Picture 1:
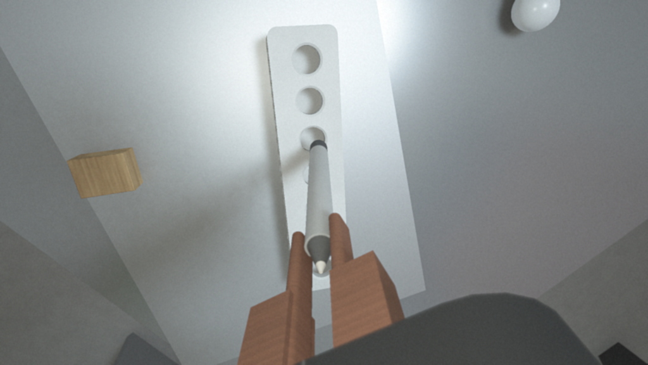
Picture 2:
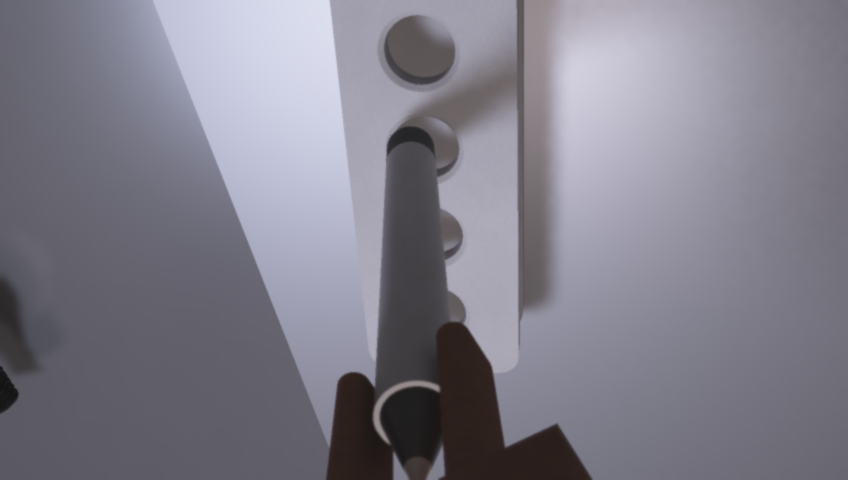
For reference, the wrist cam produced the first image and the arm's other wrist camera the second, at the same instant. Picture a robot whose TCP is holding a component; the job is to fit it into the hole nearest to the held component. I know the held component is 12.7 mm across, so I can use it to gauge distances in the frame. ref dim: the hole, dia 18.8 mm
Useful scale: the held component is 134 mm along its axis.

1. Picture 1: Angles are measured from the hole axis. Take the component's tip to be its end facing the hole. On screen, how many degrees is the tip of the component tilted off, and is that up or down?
6°, up

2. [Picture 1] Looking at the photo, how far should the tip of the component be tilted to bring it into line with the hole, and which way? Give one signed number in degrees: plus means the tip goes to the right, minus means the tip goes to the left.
-10°

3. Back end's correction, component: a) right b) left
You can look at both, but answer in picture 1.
a

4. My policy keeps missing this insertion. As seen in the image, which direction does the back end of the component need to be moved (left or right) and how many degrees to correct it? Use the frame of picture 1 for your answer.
Right, 10 degrees

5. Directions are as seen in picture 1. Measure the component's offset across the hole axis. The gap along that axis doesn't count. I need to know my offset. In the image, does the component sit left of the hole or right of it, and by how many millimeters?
Right of it, 2.7 mm

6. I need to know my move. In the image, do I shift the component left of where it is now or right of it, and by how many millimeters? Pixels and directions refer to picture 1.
Left of it, 2.7 mm

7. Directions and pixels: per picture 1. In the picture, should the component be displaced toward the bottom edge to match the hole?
No

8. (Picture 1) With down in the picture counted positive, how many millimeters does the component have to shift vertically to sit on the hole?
-4.1 mm
